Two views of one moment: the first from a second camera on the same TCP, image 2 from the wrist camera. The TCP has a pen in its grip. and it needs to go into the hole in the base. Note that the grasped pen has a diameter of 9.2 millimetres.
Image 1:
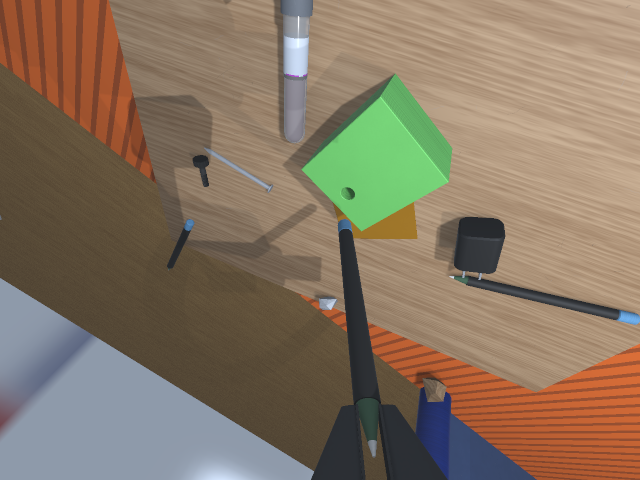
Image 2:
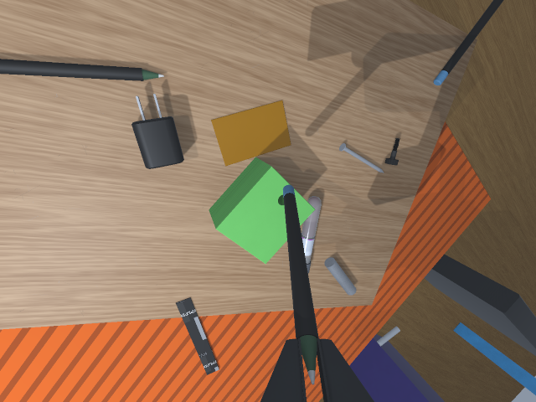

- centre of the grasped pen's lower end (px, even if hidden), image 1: x=344, y=224
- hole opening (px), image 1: x=347, y=193
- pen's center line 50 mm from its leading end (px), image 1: x=349, y=266
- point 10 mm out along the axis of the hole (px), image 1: x=343, y=201
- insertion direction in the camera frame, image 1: [0.34, -0.65, 0.68]
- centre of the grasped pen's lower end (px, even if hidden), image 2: x=288, y=189
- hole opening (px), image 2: x=283, y=200
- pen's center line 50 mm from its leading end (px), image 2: x=292, y=224
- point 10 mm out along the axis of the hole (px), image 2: x=287, y=203
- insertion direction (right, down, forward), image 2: [-0.33, -0.34, 0.88]
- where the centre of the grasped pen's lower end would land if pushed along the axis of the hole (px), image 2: x=281, y=184
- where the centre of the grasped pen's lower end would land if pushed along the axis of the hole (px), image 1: x=350, y=211
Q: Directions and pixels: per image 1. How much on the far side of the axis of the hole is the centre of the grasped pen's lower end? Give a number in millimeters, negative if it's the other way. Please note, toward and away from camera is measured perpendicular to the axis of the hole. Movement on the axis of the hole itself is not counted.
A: 13
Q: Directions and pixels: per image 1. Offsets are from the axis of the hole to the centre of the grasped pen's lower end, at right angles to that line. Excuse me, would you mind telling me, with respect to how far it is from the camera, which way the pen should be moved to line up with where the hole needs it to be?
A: Nearer the camera
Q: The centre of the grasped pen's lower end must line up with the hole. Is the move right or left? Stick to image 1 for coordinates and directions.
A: left
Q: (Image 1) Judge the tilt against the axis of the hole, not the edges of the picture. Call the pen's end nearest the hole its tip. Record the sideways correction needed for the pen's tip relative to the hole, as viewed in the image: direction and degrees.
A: Right, 14°
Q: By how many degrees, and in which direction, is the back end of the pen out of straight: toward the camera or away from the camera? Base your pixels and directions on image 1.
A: 18°, toward the camera
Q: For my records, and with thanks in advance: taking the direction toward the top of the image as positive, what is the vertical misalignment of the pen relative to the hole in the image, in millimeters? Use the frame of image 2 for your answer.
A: +15 mm
